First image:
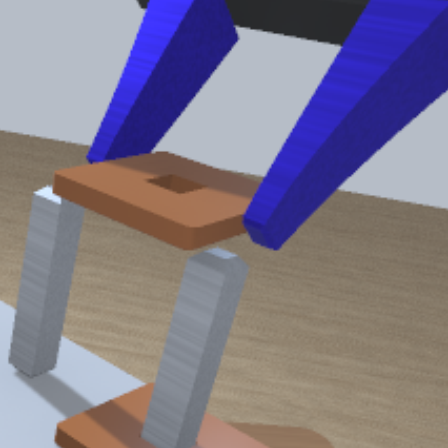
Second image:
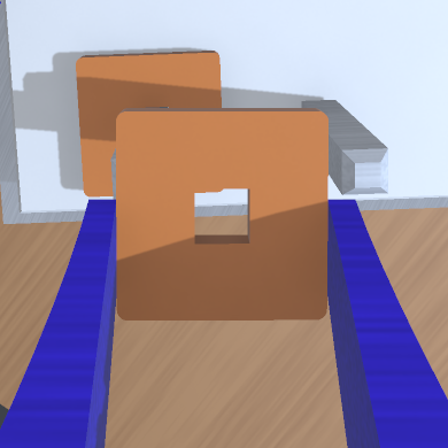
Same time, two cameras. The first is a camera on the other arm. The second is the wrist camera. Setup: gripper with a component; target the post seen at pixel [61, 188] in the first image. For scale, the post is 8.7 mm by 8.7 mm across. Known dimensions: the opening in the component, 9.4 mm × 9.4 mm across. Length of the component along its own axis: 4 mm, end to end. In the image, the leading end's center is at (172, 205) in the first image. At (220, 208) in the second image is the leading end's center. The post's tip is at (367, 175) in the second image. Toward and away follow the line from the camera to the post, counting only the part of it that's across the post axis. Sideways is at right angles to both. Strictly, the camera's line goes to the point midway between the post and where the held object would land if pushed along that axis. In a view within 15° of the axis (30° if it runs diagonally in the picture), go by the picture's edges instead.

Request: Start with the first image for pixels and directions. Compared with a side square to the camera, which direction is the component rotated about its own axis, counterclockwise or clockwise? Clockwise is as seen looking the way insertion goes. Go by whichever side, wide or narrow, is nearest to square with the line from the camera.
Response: Clockwise

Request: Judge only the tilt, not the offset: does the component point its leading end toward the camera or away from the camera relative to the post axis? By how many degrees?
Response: Away, 3.3 degrees

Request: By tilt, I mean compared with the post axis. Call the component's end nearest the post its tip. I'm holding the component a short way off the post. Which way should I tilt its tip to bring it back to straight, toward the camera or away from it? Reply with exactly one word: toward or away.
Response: toward

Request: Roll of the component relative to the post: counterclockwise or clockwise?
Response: Clockwise

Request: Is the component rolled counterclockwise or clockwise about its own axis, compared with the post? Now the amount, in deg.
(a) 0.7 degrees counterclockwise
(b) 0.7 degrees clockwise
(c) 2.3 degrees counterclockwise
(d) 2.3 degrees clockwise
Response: d

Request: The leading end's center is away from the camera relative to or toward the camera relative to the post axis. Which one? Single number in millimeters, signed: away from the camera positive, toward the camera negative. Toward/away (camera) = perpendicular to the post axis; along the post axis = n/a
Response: -13.5

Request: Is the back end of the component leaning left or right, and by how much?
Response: Left, 3.1°
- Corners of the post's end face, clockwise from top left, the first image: (47, 186), (61, 184), (76, 190), (61, 192)
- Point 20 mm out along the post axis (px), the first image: (76, 96)
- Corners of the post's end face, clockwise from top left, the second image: (354, 163), (380, 162), (380, 187), (355, 188)
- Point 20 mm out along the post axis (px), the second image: (403, 217)
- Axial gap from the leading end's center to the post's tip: 4.3 mm
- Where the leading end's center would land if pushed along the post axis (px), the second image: (220, 199)
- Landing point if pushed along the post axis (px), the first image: (167, 224)

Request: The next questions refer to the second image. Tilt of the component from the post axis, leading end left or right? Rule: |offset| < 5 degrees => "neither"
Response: neither

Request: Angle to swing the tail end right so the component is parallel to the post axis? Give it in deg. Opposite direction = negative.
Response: -2.1
